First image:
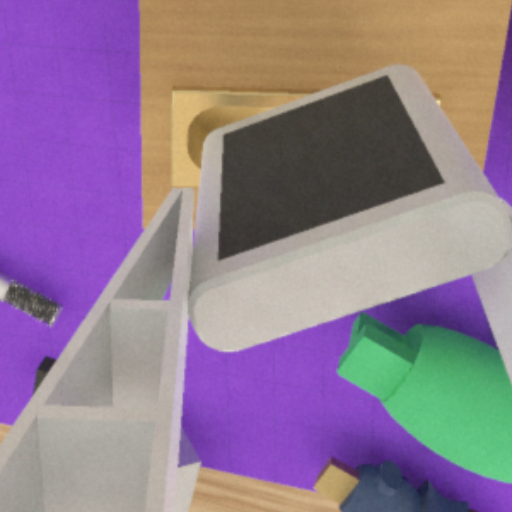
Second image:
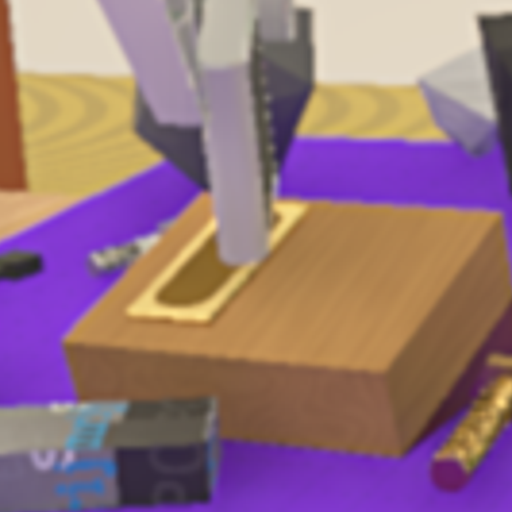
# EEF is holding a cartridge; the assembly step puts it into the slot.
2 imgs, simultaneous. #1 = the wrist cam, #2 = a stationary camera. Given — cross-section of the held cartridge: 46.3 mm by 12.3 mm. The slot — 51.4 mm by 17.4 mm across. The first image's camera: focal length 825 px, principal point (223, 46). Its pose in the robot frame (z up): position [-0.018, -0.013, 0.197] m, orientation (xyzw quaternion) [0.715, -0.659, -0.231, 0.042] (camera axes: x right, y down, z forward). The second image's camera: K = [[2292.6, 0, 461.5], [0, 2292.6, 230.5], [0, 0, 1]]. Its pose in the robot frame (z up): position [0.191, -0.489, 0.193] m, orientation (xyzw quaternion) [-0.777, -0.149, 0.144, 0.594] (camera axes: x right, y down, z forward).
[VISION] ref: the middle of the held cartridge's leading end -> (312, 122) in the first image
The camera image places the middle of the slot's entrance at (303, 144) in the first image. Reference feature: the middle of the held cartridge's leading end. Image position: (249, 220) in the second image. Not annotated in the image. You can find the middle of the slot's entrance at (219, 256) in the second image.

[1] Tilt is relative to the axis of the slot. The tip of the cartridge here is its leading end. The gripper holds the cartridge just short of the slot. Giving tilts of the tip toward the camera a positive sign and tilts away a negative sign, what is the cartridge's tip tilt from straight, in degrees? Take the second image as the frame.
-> -3°
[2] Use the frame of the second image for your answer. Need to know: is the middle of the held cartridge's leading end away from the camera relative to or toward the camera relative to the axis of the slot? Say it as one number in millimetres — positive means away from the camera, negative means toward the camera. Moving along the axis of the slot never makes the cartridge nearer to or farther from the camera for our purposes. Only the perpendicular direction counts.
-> -7
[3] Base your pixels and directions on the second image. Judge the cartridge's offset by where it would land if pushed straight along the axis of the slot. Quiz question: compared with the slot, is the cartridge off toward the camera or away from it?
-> Toward it
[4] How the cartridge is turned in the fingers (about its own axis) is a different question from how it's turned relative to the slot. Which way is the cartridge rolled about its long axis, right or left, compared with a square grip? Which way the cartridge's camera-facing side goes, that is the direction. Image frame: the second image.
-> Right
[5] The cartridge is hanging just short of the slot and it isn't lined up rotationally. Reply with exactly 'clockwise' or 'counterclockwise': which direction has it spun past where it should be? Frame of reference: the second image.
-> counterclockwise
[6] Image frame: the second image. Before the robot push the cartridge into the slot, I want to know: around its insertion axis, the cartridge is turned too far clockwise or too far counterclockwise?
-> Too far counterclockwise
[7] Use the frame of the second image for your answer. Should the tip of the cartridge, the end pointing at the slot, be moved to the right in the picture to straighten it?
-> Yes
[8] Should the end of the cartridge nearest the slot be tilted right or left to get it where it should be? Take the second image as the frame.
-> right
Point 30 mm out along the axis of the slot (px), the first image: (315, 223)
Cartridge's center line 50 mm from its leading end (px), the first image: (343, 254)
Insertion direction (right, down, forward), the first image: [0.01, -0.38, 0.92]
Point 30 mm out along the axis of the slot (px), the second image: (196, 155)
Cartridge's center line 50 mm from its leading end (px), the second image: (227, 45)
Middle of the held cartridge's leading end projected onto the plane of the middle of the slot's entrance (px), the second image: (258, 259)
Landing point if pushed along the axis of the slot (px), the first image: (308, 96)
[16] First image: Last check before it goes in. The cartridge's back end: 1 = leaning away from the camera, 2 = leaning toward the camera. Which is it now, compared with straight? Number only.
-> 2
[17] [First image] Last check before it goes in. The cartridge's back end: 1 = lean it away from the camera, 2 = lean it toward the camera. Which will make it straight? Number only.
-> 1
